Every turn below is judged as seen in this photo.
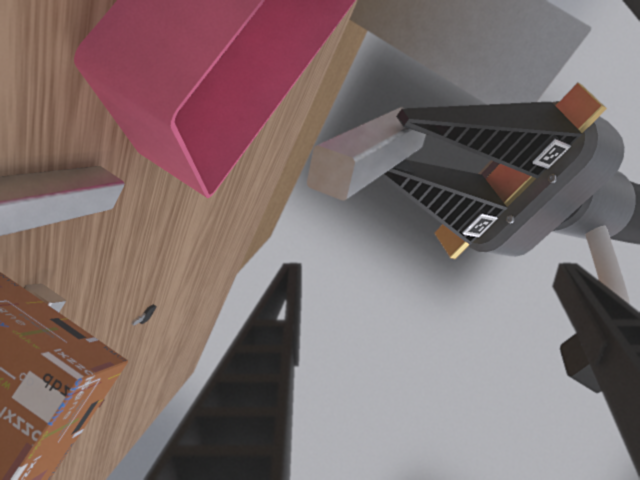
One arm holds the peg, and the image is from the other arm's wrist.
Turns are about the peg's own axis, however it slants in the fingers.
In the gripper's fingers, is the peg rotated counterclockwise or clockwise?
Counterclockwise
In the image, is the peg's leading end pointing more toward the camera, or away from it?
Toward
